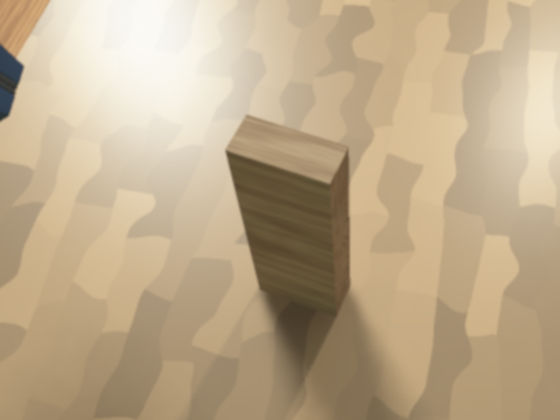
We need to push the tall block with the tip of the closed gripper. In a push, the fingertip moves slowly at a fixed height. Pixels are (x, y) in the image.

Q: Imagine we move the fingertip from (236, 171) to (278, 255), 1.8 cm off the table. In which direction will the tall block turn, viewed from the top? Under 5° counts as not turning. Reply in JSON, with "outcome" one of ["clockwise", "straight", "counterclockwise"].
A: {"outcome": "counterclockwise"}

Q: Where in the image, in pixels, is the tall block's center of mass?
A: (297, 228)

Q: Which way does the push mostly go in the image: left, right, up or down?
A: down
